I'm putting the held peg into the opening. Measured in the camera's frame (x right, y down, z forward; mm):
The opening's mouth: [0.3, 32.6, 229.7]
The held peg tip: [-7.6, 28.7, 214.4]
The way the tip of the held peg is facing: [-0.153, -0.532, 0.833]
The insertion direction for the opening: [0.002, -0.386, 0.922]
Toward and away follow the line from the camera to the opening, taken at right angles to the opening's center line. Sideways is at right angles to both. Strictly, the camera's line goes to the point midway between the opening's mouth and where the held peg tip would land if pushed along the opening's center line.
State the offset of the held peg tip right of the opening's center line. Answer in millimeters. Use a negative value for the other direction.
-8
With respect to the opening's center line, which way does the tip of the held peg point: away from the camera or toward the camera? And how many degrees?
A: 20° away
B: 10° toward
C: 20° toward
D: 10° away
B
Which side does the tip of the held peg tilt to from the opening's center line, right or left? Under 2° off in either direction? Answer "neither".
left
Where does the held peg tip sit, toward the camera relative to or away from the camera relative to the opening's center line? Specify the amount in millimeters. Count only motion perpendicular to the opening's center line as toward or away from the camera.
9 mm toward
